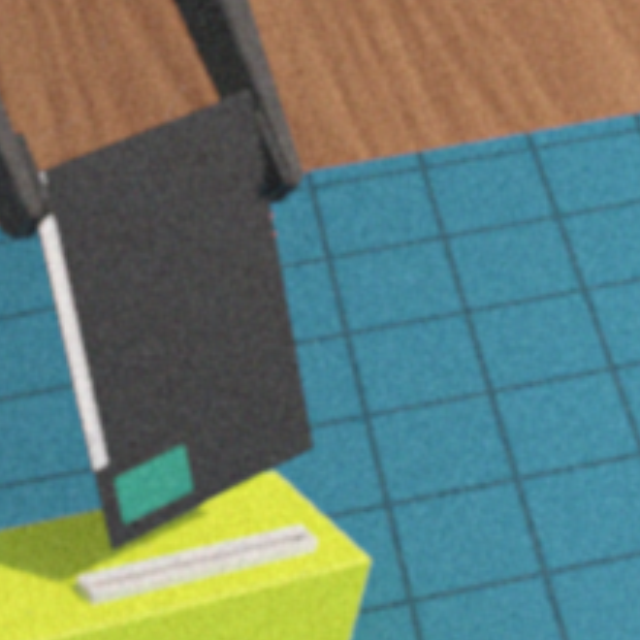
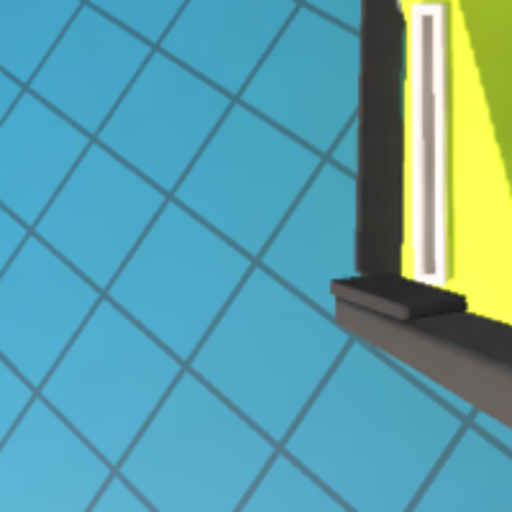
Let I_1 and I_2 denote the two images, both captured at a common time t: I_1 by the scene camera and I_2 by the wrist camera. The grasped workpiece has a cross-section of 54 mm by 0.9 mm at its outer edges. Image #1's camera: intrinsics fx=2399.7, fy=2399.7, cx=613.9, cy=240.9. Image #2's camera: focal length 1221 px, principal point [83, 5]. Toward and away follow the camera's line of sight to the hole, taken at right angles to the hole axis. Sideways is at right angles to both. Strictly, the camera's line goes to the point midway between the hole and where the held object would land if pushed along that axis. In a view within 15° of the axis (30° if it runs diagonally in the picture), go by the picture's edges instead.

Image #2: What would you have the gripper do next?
Swing the grasped workpiece's back end 8° toward the bottom of the picture and 20° to the far side, pivoting on its tip. Then push it straight in.
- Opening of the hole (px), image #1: [201, 557]
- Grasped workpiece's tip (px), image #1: [215, 498]
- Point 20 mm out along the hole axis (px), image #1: [219, 481]
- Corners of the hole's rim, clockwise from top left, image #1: [89, 579], [299, 530], [305, 536], [95, 586]
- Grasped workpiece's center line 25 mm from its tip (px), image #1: [195, 396]
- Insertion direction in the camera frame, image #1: [-0.27, 0.88, 0.40]
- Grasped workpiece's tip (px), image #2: [403, 153]
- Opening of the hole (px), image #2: [427, 144]
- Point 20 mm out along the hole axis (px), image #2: [395, 155]
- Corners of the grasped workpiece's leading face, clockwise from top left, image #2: [402, 30], [407, 30], [403, 282], [398, 282]
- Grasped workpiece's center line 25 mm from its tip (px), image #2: [394, 135]
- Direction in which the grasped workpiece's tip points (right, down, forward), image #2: [0.31, 0.24, 0.92]
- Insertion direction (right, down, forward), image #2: [0.56, -0.02, 0.83]
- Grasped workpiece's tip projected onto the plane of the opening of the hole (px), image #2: [427, 144]
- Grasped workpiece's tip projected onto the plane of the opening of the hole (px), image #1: [201, 557]
